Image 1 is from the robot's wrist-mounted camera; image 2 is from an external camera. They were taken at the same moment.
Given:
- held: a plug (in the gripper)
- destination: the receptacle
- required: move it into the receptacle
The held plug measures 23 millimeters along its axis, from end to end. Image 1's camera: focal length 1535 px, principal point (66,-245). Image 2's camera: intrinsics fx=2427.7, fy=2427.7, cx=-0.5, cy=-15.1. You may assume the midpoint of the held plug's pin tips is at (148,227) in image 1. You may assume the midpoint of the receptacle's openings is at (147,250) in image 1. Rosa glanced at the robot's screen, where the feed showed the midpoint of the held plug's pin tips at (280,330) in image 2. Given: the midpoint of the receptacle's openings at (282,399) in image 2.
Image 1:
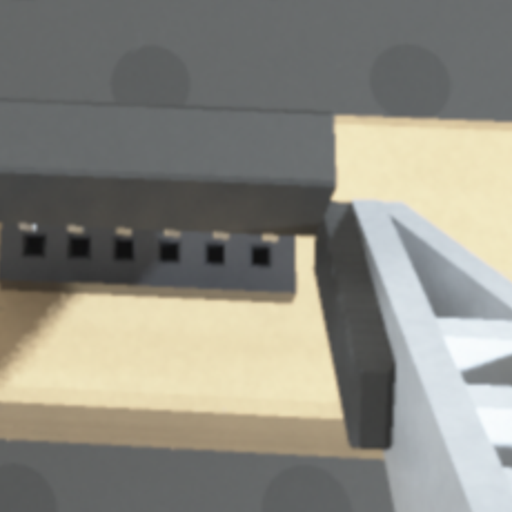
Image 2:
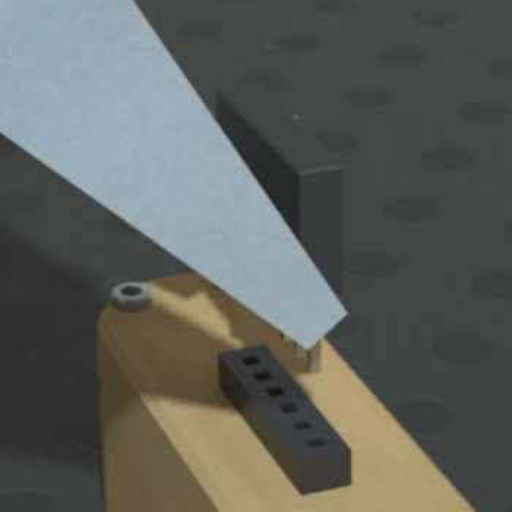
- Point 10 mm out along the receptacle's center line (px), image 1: (147,219)
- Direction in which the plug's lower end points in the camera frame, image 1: [0.04, 0.50, 0.87]
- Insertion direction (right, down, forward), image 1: [0.04, 0.50, 0.87]
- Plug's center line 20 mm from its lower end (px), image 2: (277,152)
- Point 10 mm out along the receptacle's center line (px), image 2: (281,313)
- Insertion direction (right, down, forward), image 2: [0.05, 0.93, 0.35]
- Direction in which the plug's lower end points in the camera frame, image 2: [0.05, 0.93, 0.35]
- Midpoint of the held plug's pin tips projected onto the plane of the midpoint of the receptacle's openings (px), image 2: (280,400)
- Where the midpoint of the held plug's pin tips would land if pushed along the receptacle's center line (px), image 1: (147,252)

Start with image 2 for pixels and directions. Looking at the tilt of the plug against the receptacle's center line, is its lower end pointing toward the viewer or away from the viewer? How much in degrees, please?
0°

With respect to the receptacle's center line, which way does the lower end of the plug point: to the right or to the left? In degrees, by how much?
0°
